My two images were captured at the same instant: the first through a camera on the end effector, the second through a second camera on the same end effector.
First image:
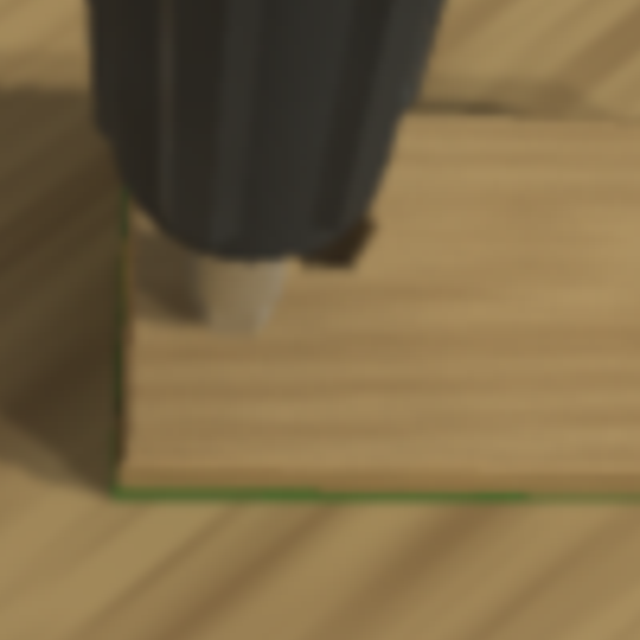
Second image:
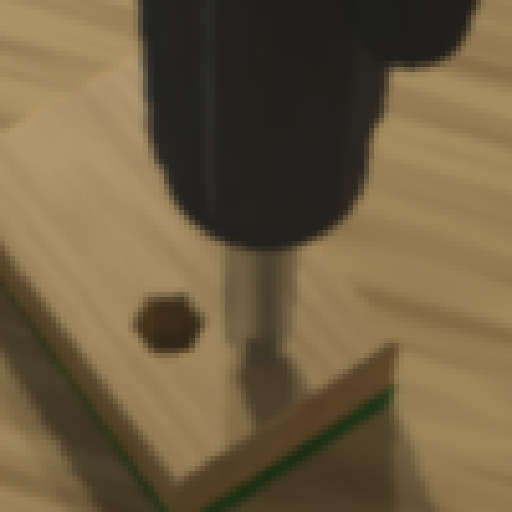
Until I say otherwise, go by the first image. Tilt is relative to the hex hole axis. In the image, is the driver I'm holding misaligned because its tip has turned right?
Yes
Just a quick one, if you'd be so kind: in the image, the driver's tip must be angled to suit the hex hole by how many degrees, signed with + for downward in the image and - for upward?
-2°
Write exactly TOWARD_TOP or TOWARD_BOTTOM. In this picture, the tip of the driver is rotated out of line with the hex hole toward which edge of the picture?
TOWARD_BOTTOM
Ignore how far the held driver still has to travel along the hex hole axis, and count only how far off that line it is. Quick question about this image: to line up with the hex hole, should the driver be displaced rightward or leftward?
It should be displaced rightward.
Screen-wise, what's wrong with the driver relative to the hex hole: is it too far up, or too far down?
It's too far down on the screen.
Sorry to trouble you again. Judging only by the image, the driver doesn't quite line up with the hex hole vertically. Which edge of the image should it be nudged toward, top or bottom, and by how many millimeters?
Top, 7.8 mm
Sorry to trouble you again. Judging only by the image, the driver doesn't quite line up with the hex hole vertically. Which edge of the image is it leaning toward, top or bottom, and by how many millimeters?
Bottom, 7.8 mm
